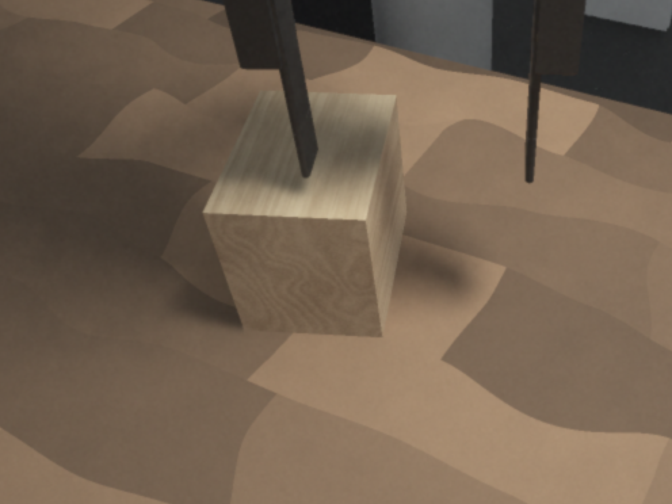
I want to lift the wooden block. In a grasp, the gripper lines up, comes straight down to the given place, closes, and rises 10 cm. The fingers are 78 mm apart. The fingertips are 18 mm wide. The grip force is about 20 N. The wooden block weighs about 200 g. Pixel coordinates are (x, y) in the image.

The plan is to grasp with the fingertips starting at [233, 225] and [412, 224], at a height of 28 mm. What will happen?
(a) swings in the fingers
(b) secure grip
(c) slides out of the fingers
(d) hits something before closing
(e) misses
b
